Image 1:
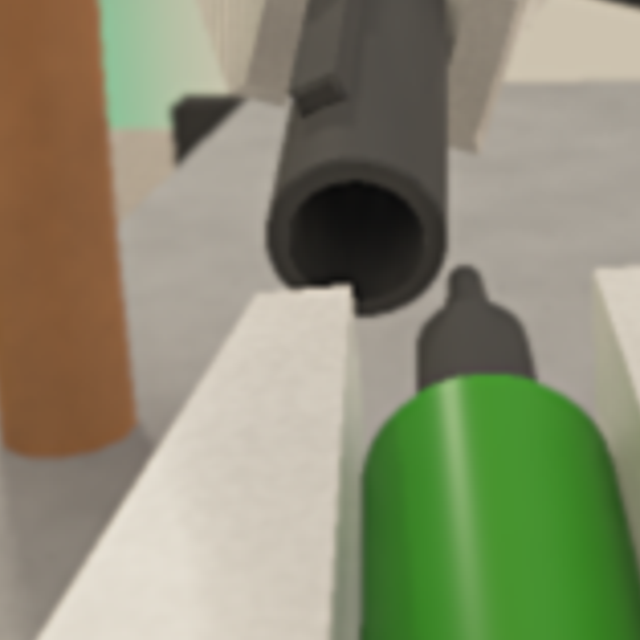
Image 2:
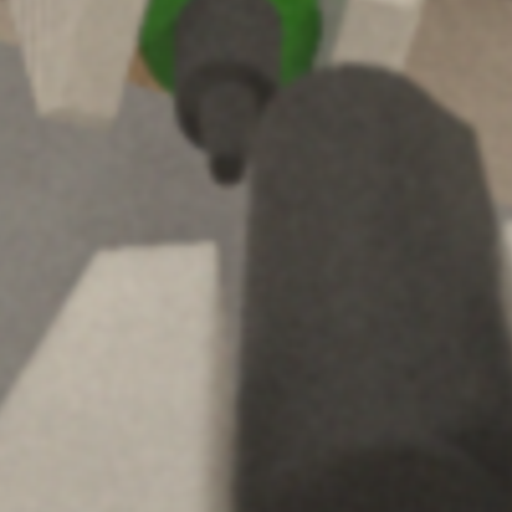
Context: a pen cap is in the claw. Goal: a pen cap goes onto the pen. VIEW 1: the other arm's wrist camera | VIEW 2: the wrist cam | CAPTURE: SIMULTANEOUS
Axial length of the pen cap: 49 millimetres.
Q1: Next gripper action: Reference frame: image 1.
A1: Tilt the pen cap's rear end 2° left and 3° away from the camera, pivoting on its leading end. Shift the pen cap 7.7 mm right and 3.1 mm away from the camera. Then push it straight on.

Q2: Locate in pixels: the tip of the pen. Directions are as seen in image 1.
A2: (464,280)

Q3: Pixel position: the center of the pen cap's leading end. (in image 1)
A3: (356,241)

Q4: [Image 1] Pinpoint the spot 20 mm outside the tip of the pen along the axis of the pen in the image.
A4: (451,170)

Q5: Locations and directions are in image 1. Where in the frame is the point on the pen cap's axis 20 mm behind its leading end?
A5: (367,124)

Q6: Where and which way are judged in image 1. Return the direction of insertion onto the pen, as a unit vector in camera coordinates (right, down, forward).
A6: [-0.01, 0.38, -0.93]

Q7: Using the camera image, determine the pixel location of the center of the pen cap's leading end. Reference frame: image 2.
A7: (352,156)

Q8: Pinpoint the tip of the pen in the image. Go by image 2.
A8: (227,169)

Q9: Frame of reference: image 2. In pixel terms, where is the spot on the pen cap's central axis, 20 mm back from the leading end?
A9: (362,286)

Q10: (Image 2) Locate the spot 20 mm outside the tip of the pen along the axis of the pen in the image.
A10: (226,319)

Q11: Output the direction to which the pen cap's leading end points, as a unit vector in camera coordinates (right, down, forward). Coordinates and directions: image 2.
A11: [0.07, -0.32, 0.95]

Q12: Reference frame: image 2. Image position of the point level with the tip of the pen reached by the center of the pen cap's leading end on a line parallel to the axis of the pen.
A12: (352,152)

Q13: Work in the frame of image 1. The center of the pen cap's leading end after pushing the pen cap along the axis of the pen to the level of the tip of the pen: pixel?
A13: (355,246)

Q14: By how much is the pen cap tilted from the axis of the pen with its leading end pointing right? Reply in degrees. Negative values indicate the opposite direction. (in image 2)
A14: +1
